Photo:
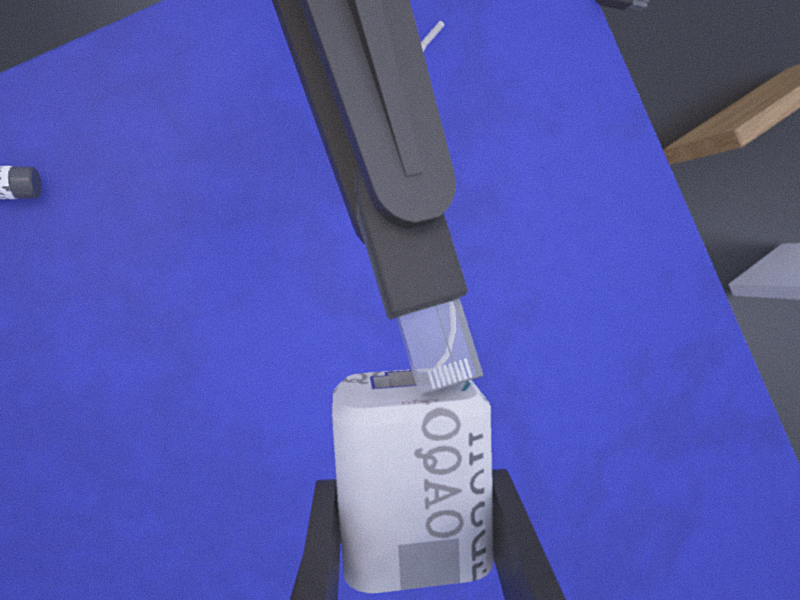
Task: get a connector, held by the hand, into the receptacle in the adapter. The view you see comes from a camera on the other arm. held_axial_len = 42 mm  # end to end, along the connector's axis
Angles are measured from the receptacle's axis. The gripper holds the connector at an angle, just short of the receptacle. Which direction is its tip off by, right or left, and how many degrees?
Right, 14.6 degrees
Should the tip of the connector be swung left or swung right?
It should be swung left.
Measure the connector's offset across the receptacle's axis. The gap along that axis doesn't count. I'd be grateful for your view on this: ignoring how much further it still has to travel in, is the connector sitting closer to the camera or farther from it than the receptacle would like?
closer
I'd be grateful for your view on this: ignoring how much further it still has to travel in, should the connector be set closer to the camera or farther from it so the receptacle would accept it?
farther
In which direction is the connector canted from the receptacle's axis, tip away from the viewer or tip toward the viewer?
Toward
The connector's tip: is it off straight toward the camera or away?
Toward, by 13.4°.
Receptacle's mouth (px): (403, 380)
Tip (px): (450, 384)
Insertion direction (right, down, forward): [0.05, 0.99, 0.16]
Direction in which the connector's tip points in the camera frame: [0.29, 0.95, -0.08]
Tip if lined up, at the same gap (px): (403, 370)
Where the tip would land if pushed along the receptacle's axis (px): (450, 395)
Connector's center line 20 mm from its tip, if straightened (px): (446, 278)
